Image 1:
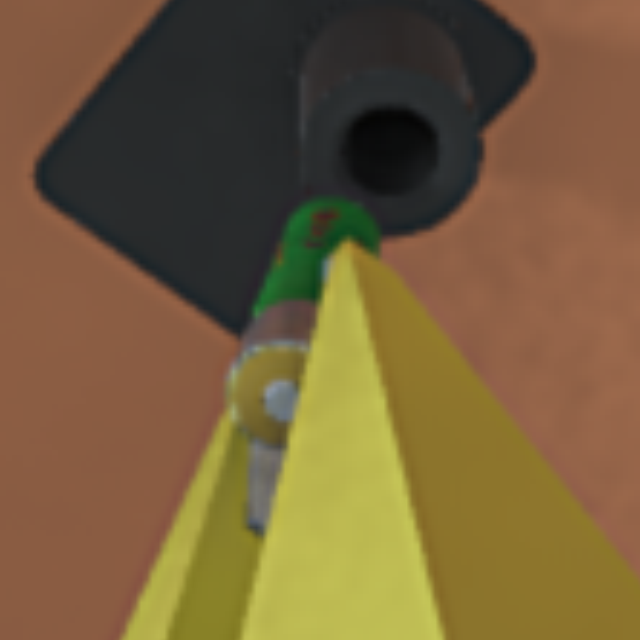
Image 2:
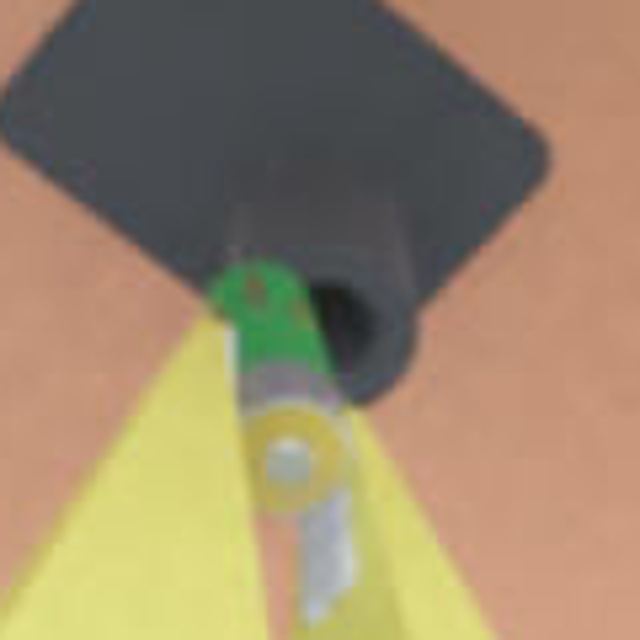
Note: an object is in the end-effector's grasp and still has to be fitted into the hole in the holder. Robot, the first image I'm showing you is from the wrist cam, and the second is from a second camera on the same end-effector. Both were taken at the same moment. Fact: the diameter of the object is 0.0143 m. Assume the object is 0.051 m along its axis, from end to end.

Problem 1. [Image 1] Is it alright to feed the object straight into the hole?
No. Swing the object's back end 7 degrees to the right and 5 degrees away from the viewer, pivoting on its tip. Move the object 10 mm to the right and 9 mm toward the viewer. Then slide it straight in.
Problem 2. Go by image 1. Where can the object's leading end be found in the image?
(333, 242)
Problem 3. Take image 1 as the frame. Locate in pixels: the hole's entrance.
(391, 155)
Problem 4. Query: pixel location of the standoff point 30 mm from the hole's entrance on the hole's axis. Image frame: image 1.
(401, 241)
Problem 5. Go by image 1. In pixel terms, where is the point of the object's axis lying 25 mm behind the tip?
(312, 310)
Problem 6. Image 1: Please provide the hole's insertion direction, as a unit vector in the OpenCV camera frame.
[0.00, -0.35, 0.94]
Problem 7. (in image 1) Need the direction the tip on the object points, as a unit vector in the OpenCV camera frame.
[0.12, -0.28, 0.95]
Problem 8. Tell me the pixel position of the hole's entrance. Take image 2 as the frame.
(323, 335)
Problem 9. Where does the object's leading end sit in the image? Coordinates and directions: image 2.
(256, 310)
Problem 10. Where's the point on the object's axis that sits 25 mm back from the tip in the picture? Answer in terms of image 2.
(270, 377)
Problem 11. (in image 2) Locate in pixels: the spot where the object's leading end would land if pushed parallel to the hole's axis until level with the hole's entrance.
(256, 279)
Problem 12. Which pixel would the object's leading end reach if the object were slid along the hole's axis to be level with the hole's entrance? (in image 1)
(332, 213)
